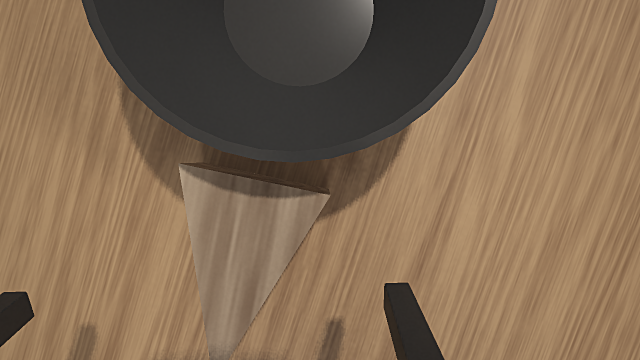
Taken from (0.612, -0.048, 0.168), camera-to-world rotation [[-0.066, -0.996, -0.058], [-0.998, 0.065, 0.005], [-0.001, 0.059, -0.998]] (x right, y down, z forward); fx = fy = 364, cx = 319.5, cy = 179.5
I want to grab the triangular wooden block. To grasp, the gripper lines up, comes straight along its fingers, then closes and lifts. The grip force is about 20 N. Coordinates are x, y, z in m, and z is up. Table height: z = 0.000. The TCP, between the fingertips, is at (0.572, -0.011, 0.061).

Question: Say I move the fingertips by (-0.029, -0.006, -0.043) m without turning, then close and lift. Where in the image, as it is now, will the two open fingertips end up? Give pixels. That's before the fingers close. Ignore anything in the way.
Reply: (134, 330) and (384, 324)

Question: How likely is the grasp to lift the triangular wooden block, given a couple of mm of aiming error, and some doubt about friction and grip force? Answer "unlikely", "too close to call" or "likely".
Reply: likely

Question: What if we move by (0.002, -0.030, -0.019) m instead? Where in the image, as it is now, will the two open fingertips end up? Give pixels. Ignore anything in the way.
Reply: (158, 271) and (461, 264)
